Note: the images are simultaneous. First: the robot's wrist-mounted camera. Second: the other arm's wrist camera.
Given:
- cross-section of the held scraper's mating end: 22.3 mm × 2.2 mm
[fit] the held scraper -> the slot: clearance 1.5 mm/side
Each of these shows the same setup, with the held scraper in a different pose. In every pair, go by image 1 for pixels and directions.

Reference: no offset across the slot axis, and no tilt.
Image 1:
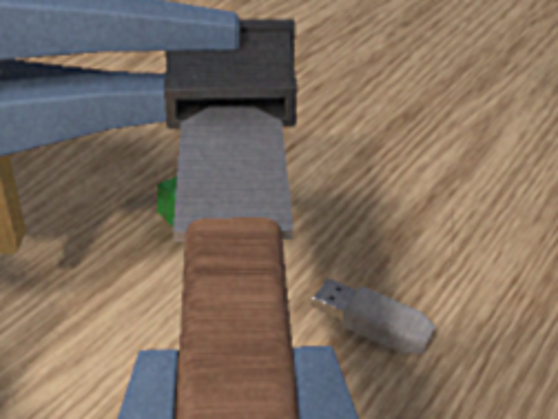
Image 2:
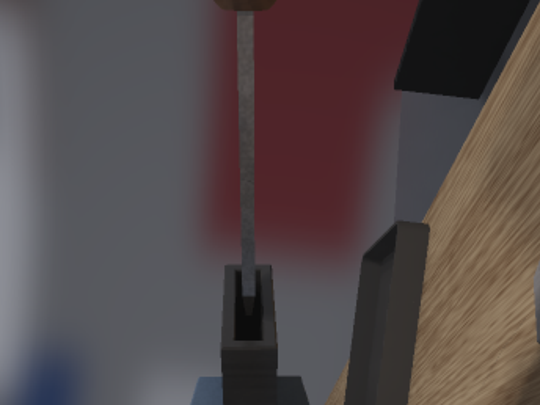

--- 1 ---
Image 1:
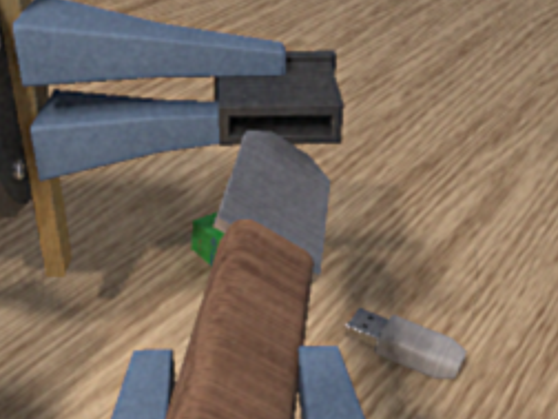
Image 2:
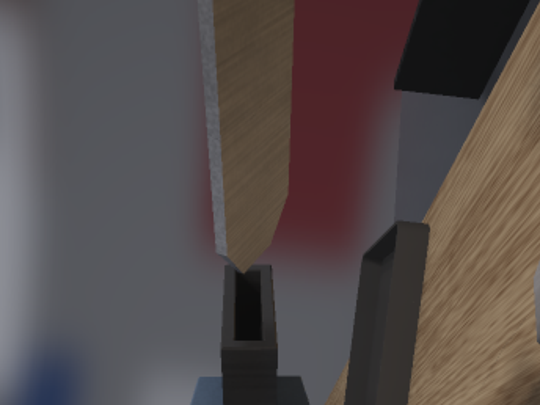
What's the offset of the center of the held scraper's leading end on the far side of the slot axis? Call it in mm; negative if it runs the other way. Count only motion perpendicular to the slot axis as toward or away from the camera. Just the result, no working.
2
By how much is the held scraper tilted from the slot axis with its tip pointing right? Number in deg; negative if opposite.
8
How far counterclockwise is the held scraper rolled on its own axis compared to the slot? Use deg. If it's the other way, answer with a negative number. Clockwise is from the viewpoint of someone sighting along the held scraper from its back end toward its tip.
-30
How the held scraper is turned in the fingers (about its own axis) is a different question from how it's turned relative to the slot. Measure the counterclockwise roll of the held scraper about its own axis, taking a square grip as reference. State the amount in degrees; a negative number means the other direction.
-30

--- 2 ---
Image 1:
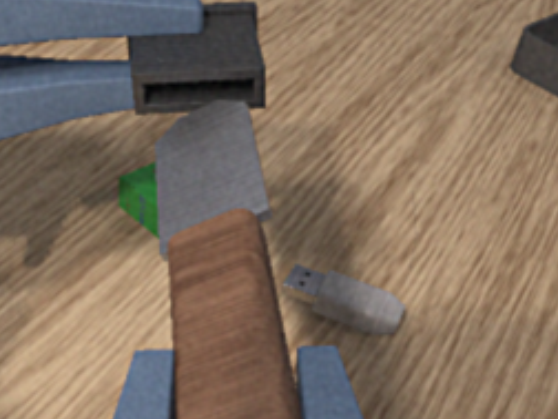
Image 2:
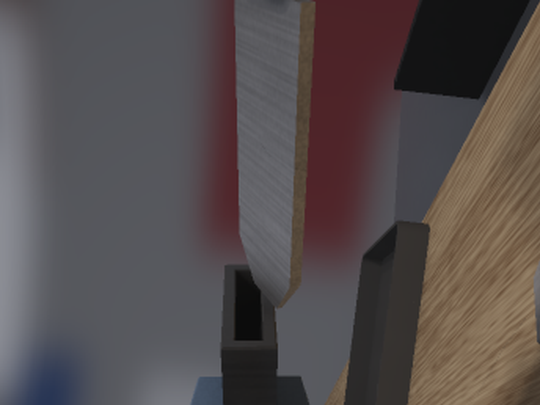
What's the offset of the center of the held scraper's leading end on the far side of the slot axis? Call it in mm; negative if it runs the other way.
4
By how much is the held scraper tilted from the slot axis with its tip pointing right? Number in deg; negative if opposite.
0
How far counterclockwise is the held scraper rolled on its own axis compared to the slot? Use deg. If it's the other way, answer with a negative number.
23
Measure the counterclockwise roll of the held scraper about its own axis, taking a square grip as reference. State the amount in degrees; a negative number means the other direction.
23

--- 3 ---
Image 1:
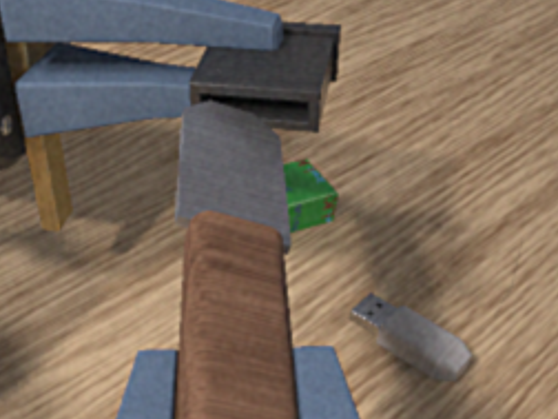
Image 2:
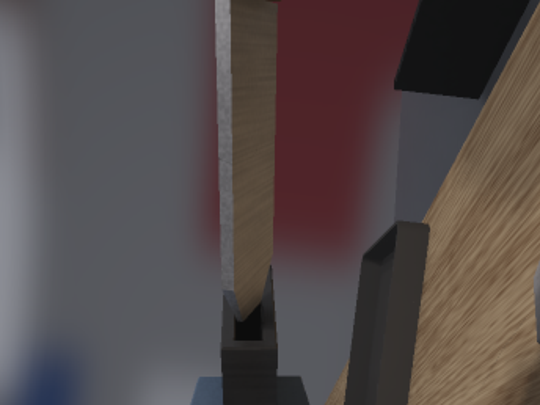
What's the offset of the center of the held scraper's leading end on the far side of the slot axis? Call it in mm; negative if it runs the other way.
2
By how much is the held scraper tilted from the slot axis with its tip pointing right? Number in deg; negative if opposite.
-11
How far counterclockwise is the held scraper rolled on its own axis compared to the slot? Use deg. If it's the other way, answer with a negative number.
-19
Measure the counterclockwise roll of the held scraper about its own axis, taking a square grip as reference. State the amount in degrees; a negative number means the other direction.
-19

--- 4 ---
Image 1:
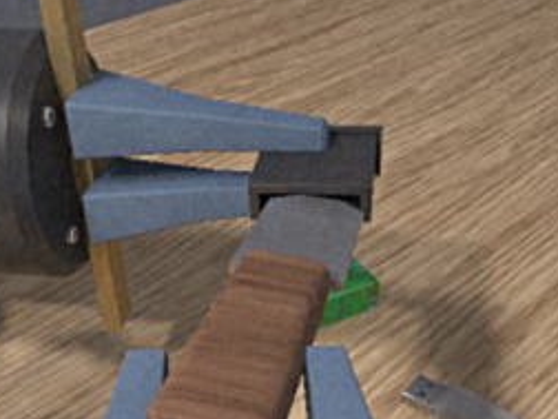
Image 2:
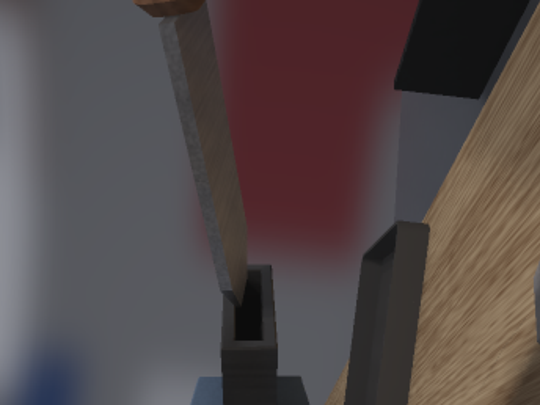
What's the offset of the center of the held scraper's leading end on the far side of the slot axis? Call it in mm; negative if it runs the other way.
-2
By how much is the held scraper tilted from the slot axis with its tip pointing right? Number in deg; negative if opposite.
5
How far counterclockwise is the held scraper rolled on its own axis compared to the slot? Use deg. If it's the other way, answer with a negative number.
-7
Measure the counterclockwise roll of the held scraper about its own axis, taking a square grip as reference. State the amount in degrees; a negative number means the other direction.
-6
